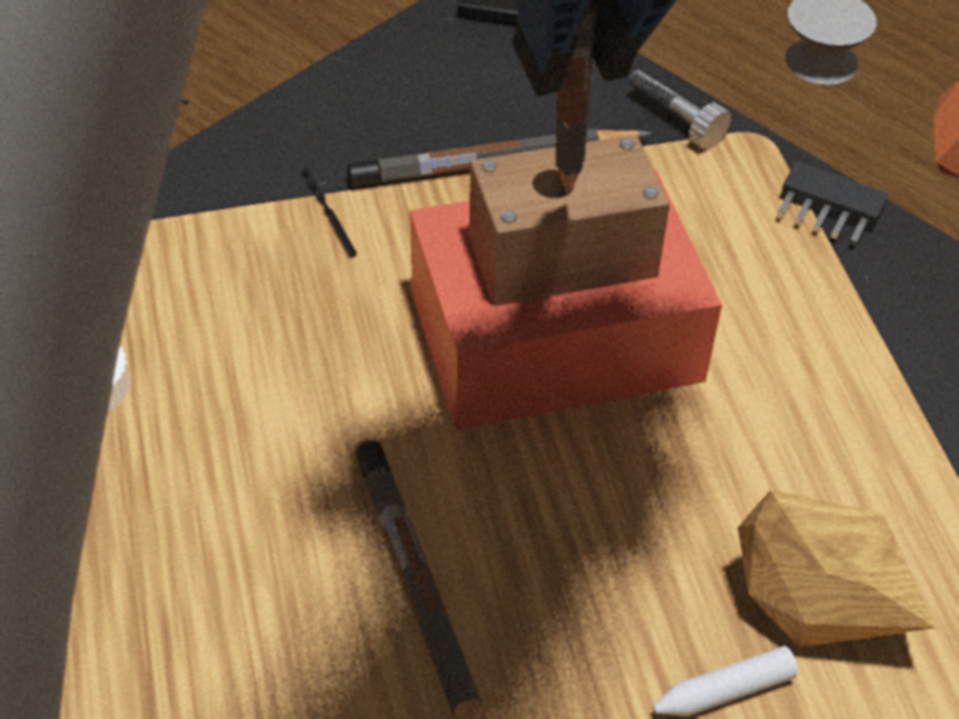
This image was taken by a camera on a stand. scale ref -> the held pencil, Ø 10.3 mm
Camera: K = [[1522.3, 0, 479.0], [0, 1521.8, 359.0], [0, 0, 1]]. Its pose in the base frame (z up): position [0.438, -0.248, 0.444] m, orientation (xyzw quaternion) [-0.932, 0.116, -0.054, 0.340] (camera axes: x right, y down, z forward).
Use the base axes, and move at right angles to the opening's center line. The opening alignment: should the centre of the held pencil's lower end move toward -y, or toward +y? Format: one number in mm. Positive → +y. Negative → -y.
12
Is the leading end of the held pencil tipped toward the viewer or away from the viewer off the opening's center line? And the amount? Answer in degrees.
21.6° away
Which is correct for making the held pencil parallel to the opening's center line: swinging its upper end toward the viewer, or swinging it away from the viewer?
Away
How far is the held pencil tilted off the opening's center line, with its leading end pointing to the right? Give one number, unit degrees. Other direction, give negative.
1.1
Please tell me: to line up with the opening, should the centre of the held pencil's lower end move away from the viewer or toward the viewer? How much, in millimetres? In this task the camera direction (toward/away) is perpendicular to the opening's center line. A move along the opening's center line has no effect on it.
11 mm away
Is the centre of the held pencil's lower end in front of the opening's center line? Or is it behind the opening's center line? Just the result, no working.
In front
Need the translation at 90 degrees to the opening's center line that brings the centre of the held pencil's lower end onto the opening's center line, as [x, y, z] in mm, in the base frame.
[-1.5, 11.9, 0.0]
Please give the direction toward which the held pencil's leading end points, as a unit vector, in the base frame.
[0.14, 0.34, -0.93]
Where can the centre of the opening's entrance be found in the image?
(553, 183)
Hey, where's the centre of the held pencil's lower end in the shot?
(568, 194)
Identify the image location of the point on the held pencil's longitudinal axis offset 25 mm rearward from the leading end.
(570, 161)
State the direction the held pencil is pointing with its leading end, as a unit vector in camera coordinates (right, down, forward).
[0.03, 0.32, 0.95]
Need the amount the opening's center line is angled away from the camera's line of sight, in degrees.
47.0
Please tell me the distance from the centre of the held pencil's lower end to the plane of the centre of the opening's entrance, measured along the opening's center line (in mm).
6
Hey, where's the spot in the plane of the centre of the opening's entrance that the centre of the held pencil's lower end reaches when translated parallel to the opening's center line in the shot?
(567, 206)
